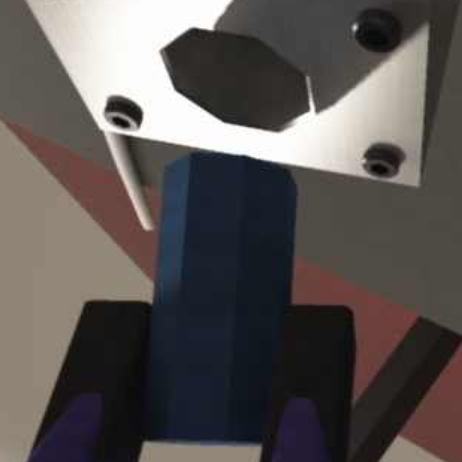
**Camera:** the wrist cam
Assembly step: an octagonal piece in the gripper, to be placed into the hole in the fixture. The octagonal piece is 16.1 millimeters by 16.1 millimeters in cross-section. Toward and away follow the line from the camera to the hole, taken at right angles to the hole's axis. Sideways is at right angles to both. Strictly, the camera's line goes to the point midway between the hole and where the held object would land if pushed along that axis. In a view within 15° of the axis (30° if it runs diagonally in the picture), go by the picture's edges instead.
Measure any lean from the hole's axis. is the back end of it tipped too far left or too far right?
right
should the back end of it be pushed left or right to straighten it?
left
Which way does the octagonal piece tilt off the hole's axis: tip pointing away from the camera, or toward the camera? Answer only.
toward
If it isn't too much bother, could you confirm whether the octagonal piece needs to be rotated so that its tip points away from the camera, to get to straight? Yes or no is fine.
Yes
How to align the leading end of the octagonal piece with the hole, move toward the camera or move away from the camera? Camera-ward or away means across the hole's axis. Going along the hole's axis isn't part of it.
toward
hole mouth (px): [238, 84]
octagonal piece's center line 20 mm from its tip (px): [222, 325]
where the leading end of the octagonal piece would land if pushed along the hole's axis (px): [251, 119]
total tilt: 14.4°
